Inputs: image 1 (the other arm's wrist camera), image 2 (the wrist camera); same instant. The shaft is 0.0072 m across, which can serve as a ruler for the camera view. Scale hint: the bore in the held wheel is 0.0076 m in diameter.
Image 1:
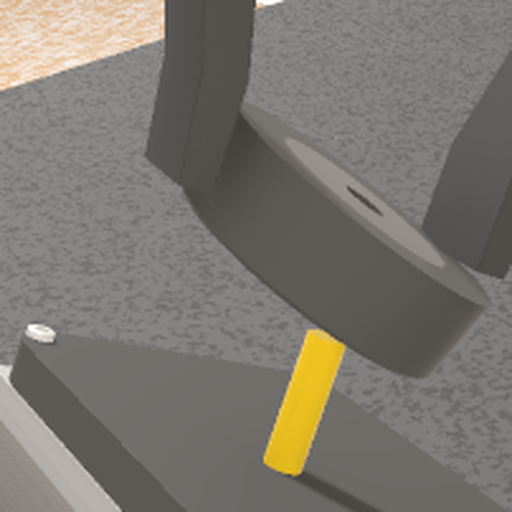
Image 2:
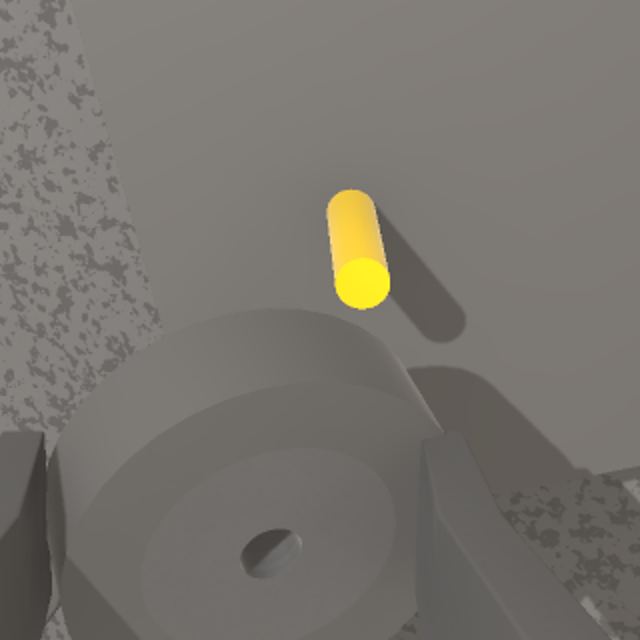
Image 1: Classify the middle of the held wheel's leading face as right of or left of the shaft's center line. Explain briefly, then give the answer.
Leading end at [305, 275], shaft at [327, 336]
Gap along the axis ≈ 12.7 mm
Pushed straight on, it lands at [278, 351]
Its miss has a component of 41.0 px left
Scale that way ≈ 6.07 px/mm
Offset = 41.0 / 6.07 = 6.8 mm
=> left
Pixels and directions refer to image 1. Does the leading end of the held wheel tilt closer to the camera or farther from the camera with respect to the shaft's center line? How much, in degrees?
farther, 2 degrees
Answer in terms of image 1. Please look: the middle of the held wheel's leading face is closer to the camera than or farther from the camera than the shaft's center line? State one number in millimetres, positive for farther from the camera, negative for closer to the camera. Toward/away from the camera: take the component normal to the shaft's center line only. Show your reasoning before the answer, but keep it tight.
Image 1: leading end at [305, 275], shaft at [327, 336]
Image 2: leading end at [237, 467], shaft at [362, 283]
Let g be the gap along the axis, d the offset away from image 1's camera, and s the offset to the right in image 1
s ≈ -6.7 mm
In image 1 it looks 7.7 mm out along the axis: 0.98 g + 0.19 d = 7.7
In image 2 it looks 20.1 mm out along the axis: 0.43 g - 0.75 d + 0.51 s = 20.1
Solving: g = 12.5 mm, d = -24.2 mm
=> -24.2
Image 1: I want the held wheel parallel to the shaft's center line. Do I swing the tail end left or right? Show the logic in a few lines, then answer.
Leading end at [305, 275]
10 mm back along its center line: [345, 225]
If it were straight, that would be at [326, 214]
The difference has a component of 21.8 px right
At about 6.56 px/mm, that's 21.8 / 6.56 = 3.3 mm
Its tail end leans asin(3.3 / 10) = 19° that way, so its leading end points left
=> left
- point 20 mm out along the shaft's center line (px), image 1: [365, 228]
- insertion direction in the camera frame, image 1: [-0.32, 0.93, 0.16]
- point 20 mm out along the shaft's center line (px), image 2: [374, 357]
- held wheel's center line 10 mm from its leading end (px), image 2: [259, 524]
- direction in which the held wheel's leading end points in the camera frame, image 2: [-0.29, -0.42, 0.86]
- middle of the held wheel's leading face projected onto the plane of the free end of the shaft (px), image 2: [238, 415]
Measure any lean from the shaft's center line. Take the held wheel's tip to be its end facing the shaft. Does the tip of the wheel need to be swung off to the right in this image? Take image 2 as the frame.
Yes.
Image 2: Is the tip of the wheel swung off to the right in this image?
No.
